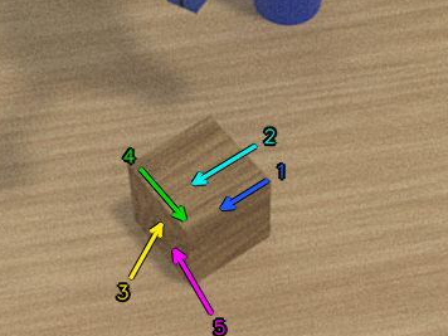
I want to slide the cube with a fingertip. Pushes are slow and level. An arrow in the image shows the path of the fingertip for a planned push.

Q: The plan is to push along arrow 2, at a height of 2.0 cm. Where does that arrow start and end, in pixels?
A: From [254, 146] to [194, 183]

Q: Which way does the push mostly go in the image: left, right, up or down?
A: left

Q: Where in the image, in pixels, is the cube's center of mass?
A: [200, 201]

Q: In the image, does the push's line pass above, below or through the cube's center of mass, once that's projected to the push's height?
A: Above it

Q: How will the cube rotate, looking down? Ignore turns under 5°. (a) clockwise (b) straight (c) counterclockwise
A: c
